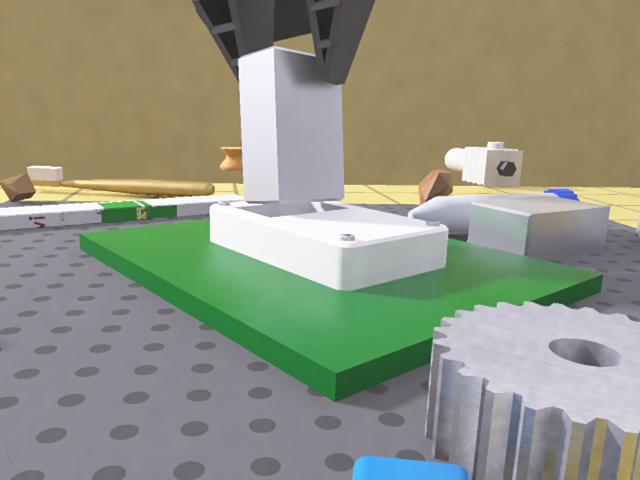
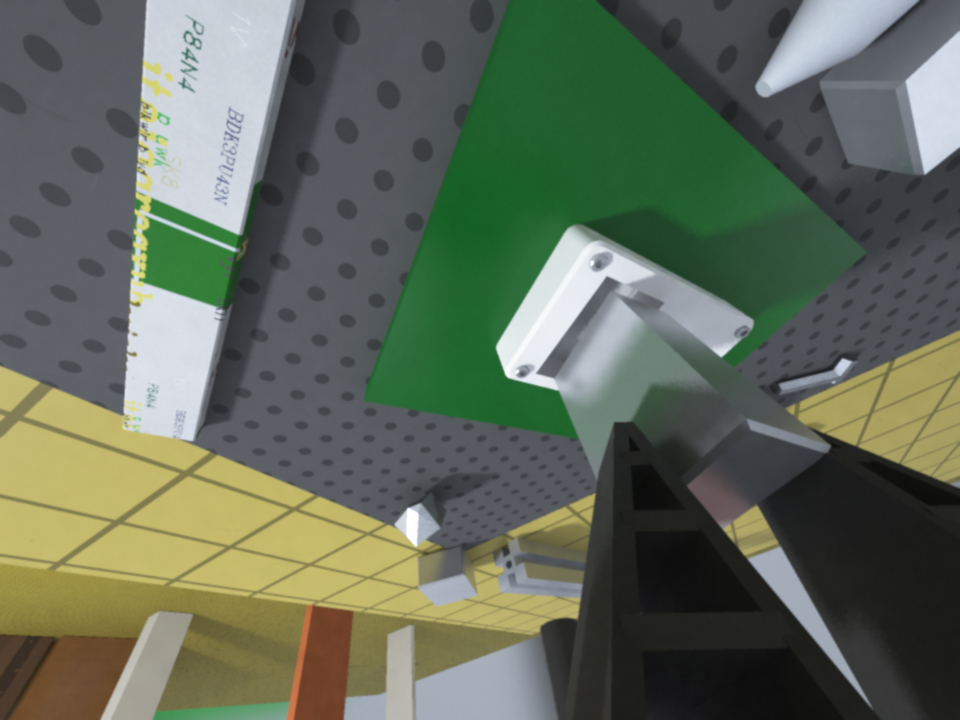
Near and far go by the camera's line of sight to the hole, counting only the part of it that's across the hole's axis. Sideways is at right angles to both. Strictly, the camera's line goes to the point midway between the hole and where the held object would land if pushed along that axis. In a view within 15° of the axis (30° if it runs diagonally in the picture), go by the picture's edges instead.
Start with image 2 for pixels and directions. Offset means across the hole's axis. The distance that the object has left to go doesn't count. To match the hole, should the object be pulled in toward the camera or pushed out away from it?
Pulled in
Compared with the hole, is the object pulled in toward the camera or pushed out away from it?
Pushed out
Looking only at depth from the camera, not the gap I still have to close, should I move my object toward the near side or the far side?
Toward the near side.
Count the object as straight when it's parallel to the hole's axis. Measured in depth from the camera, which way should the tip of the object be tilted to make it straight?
Toward the camera
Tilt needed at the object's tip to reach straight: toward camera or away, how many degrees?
Toward, 9°
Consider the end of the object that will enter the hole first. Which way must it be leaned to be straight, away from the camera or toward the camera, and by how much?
Toward the camera, 9°
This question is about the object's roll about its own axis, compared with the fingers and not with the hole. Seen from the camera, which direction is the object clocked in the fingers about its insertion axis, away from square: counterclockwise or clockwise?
clockwise
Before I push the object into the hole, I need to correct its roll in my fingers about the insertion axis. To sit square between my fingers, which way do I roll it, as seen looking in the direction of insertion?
Counterclockwise
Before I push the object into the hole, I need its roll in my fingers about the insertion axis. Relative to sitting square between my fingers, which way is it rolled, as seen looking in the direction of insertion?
Clockwise
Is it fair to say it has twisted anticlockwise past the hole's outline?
Yes
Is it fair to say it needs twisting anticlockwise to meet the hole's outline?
No
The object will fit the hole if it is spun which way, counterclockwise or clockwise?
clockwise
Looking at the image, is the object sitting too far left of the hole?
No
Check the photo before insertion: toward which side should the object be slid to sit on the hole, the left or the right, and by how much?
The left, 1.0 mm
